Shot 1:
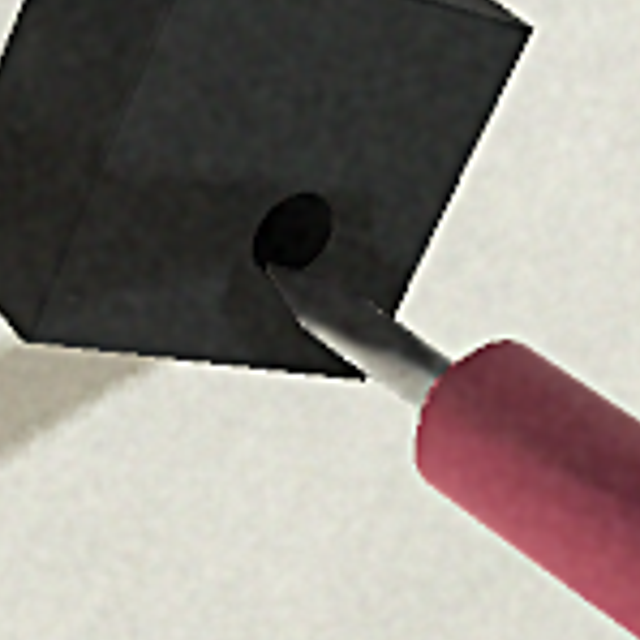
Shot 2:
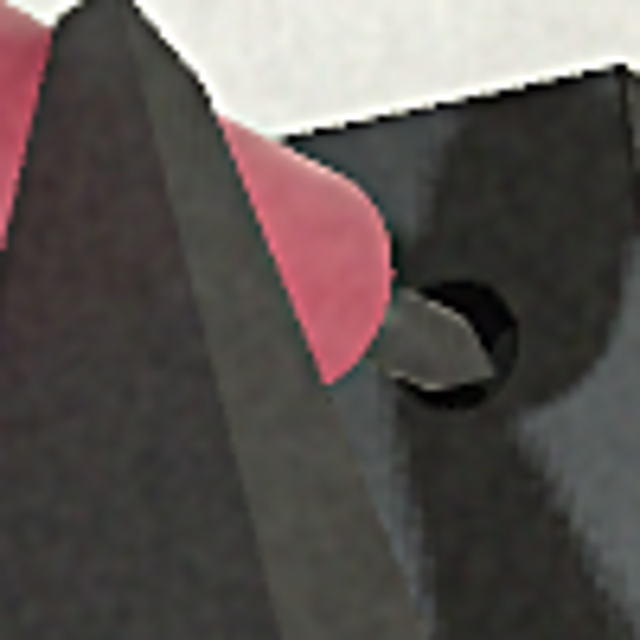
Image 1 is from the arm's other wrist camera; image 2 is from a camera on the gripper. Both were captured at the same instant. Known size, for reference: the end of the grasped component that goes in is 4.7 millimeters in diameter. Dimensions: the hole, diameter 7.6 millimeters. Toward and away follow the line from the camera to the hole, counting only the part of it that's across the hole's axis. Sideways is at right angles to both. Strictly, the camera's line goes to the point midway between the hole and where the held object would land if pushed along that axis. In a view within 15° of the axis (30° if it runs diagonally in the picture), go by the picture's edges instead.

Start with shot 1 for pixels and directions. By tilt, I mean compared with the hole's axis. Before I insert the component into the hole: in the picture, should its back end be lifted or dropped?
Dropped

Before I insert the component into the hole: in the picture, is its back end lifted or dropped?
Lifted

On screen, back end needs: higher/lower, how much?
Lower, 6.3°

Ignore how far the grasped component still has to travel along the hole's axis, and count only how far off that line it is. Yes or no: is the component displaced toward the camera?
Yes

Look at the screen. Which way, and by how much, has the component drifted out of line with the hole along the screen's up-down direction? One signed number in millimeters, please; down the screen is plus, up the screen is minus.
+3.2 mm

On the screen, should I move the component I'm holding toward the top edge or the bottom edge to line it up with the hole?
top

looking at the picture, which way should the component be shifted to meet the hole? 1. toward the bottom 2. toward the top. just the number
2

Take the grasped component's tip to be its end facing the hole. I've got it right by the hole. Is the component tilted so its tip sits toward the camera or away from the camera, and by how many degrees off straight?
Tip toward the camera, 1.8°

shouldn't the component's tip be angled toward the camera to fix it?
no
